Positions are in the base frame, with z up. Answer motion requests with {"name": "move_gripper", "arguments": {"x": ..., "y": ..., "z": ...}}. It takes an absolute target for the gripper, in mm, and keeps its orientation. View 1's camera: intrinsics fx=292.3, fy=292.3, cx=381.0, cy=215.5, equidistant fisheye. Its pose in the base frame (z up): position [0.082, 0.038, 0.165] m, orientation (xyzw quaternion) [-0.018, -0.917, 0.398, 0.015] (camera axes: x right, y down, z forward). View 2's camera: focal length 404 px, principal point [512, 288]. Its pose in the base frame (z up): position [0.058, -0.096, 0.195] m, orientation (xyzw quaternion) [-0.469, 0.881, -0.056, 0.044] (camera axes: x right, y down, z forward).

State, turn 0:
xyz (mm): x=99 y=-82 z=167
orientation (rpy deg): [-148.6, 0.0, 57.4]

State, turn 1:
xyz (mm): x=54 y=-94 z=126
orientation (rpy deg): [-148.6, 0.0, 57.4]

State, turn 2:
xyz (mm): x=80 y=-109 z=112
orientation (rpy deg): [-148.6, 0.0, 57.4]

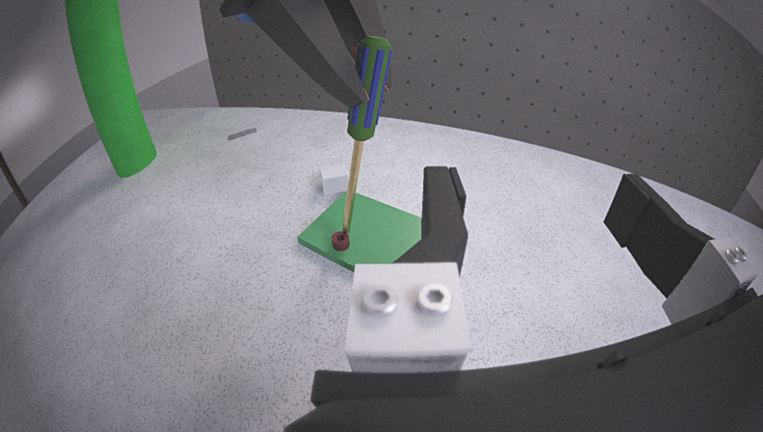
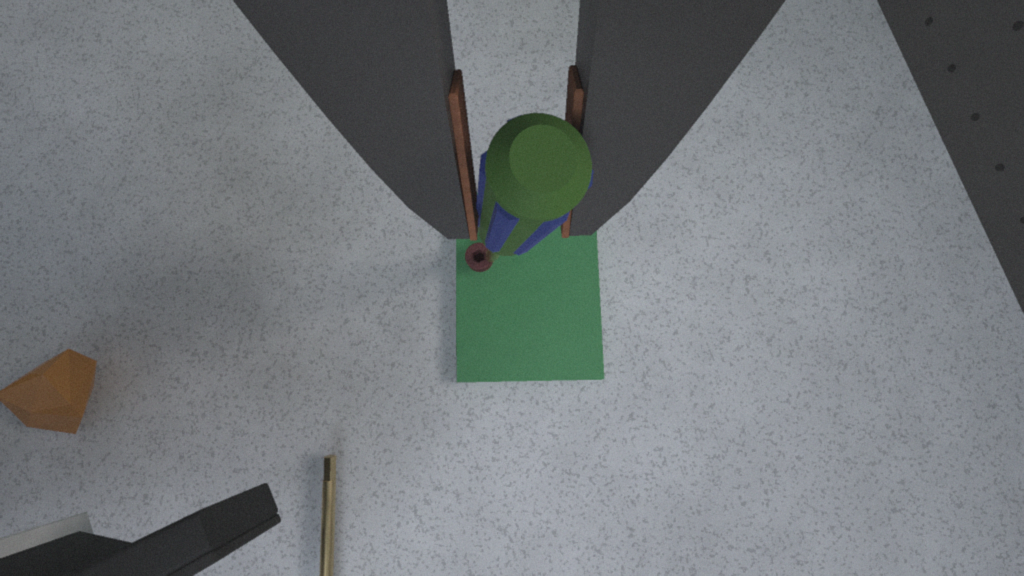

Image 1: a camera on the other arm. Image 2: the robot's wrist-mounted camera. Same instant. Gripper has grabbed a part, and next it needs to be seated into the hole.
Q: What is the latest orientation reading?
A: [-148.6, 0.0, 57.4]
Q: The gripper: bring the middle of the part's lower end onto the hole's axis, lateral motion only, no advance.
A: {"name": "move_gripper", "arguments": {"x": 84, "y": -104, "z": 112}}
